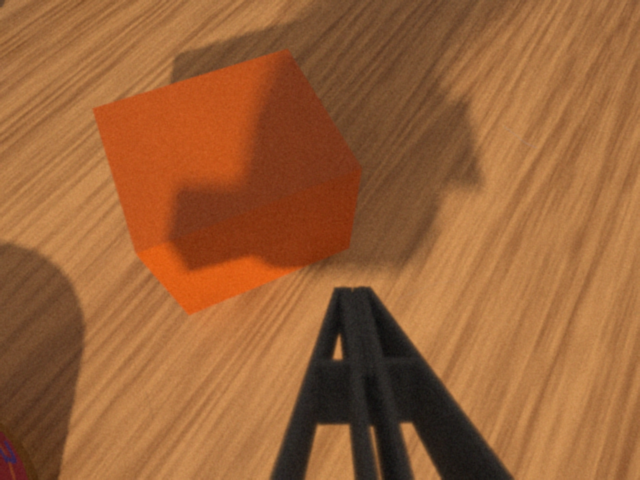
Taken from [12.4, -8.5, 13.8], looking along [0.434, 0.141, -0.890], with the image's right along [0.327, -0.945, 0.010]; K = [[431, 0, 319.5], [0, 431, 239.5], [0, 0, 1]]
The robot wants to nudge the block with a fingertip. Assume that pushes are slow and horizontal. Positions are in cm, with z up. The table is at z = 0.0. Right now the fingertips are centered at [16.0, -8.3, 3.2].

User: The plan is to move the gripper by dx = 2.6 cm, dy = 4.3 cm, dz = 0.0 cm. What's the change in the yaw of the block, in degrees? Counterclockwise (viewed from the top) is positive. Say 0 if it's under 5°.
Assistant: 0

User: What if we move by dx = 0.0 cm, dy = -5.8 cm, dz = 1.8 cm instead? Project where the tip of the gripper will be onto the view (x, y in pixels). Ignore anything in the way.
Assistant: [636, 372]

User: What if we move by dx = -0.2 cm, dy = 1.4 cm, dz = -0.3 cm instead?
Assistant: [297, 302]

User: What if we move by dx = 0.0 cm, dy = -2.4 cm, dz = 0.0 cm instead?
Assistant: [442, 339]
